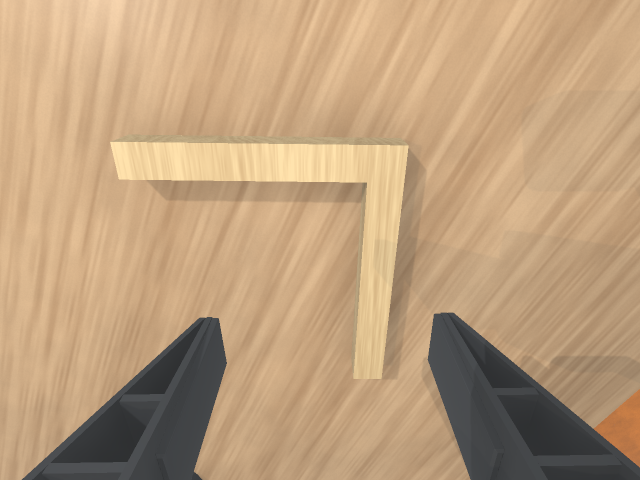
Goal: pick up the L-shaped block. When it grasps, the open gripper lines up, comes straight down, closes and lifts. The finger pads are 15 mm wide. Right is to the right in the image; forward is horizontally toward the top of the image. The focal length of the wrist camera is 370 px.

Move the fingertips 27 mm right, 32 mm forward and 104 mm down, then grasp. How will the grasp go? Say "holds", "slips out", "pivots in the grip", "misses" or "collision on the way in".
collision on the way in

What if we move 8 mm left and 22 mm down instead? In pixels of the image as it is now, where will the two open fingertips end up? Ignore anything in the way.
[214, 292] and [386, 289]

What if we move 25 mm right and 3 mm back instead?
[321, 349] and [526, 345]

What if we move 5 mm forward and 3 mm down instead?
[224, 317] and [429, 313]

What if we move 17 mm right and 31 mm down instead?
[296, 276] and [456, 273]
